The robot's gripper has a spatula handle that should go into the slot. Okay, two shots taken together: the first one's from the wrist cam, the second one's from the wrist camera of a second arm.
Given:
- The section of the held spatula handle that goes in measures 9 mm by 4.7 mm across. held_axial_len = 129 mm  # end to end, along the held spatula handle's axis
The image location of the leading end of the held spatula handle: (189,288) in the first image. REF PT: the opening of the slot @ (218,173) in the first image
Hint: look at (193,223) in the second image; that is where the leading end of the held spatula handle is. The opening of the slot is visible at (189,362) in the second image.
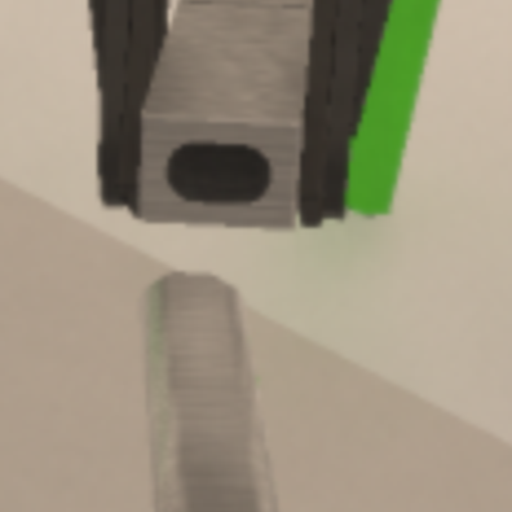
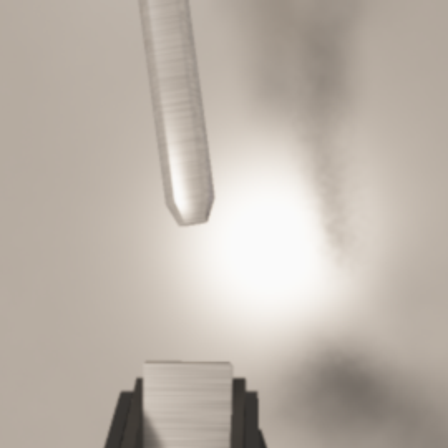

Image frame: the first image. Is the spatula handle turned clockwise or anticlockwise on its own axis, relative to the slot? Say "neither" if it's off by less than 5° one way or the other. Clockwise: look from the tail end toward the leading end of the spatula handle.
neither
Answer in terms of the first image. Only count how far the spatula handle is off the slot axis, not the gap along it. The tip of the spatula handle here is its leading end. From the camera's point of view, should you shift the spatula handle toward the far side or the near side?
The near side
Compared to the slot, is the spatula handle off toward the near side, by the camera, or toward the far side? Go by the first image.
Toward the far side, 1.4 mm.
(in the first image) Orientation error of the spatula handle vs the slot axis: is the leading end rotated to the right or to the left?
left
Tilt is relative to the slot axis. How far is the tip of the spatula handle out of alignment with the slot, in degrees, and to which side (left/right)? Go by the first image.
7.7 degrees, left
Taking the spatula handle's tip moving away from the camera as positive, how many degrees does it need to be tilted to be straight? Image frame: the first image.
-1.7°
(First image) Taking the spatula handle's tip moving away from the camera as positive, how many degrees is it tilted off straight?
1.7°
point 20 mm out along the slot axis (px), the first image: (200,253)
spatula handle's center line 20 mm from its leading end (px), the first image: (201,387)
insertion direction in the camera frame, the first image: [0.12, -0.56, 0.82]
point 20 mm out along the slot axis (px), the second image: (190,248)
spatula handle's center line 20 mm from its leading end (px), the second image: (178,111)
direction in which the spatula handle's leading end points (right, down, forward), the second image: [0.13, 0.99, 0.01]
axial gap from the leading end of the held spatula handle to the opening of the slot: 24.6 mm
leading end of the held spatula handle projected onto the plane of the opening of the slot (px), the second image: (193,362)
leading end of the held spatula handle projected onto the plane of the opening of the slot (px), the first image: (213,186)
